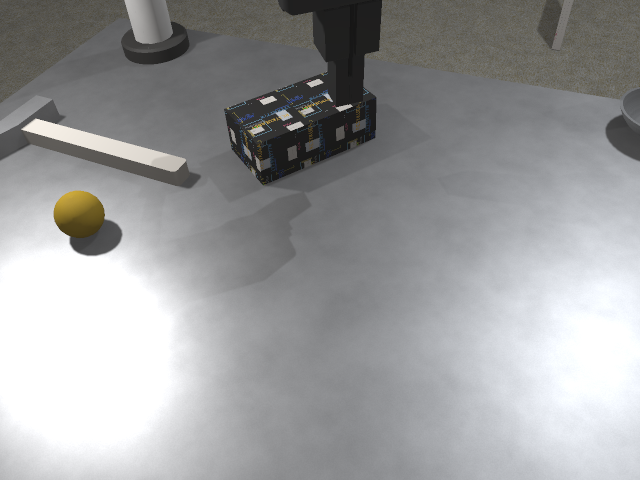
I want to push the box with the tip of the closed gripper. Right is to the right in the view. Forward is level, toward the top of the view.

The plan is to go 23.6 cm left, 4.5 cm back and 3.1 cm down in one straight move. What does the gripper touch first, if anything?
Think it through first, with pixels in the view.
Path of the gripper's tip: (345, 97) to (91, 163)
Height above the table: 8.9 cm to 5.8 cm
Nothing is in the way.
Answer: Nothing
